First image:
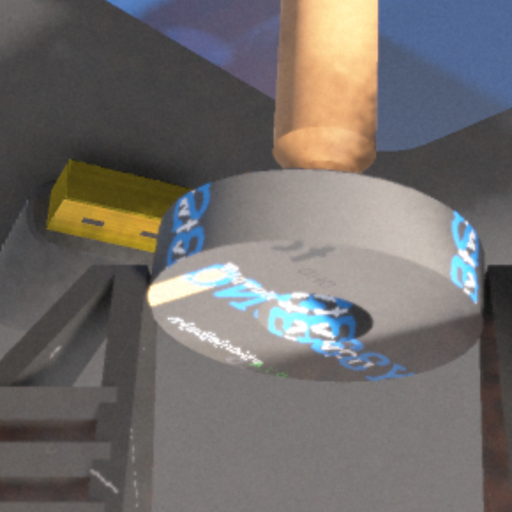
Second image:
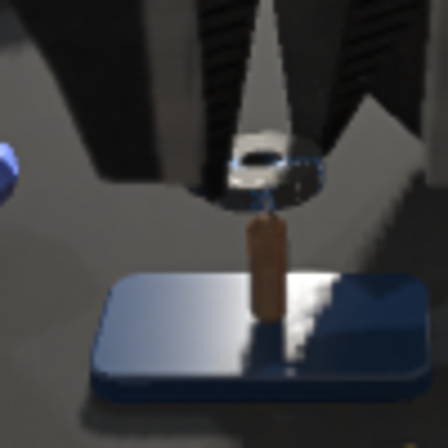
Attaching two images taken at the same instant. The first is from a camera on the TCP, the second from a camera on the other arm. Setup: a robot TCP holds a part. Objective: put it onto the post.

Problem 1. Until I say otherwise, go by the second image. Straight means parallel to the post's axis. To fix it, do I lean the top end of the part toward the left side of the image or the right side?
Right side
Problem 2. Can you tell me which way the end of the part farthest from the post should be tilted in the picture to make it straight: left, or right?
Right
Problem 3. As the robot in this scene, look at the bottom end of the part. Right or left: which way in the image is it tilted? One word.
right
